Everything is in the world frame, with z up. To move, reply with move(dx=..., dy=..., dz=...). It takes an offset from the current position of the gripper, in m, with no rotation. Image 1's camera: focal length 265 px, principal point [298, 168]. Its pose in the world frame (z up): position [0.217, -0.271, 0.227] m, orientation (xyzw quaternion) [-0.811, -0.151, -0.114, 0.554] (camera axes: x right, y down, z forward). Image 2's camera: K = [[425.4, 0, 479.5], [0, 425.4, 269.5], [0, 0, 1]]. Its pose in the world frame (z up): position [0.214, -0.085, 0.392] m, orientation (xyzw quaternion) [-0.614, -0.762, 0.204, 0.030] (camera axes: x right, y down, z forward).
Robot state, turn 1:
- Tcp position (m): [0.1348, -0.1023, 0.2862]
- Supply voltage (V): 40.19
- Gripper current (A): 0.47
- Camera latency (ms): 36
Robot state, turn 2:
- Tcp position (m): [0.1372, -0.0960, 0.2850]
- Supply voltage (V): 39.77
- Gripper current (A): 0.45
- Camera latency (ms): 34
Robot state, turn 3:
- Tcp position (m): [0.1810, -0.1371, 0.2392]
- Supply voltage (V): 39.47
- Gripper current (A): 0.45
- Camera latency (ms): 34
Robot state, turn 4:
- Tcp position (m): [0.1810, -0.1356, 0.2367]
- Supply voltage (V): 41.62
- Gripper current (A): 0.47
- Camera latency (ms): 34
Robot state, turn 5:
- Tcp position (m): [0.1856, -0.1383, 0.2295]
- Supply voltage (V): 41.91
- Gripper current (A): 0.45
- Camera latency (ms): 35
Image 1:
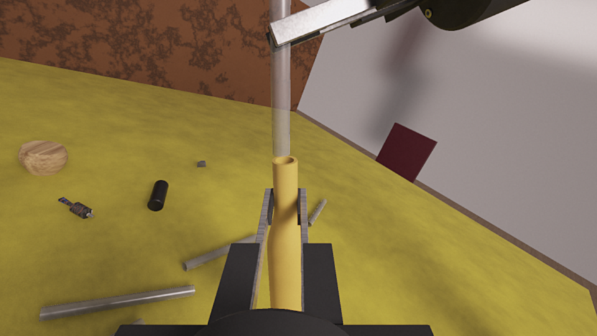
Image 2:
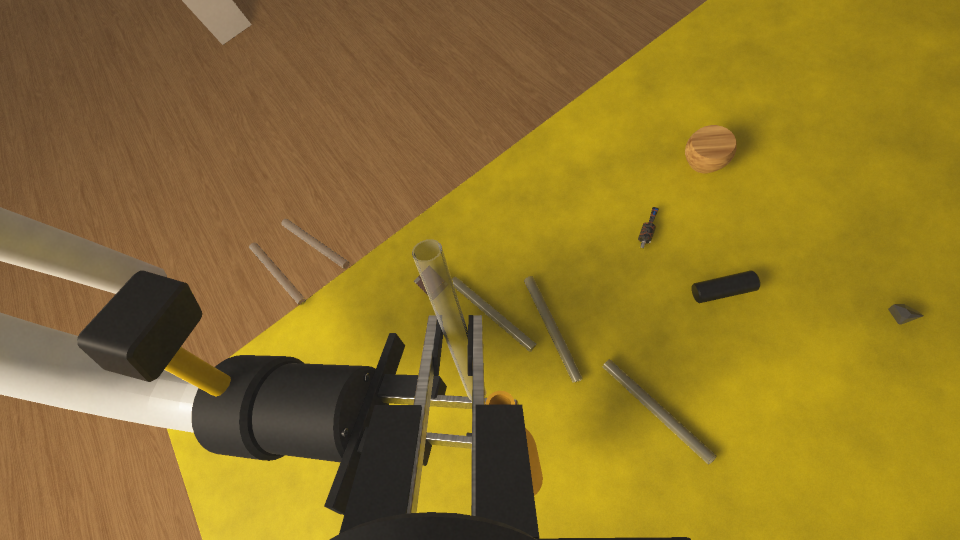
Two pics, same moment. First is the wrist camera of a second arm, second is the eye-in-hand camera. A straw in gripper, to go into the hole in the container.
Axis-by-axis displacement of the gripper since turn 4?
[0.0046, -0.0027, -0.0072]
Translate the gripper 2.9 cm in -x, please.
move(dx=-0.0290, dy=0.0000, dz=0.0000)
